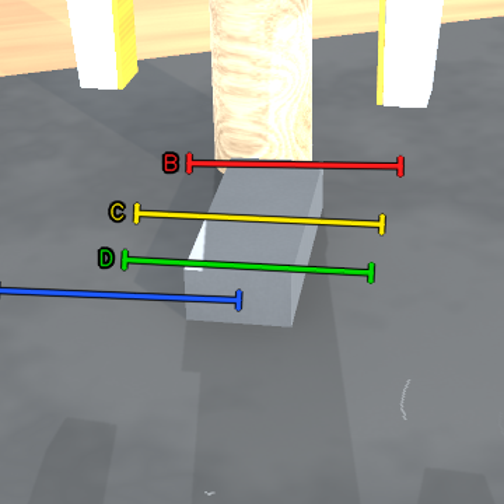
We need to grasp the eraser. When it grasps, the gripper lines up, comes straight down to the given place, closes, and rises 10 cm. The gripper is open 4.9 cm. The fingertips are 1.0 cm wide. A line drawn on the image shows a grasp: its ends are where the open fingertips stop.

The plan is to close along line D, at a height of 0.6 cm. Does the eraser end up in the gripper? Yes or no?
Yes
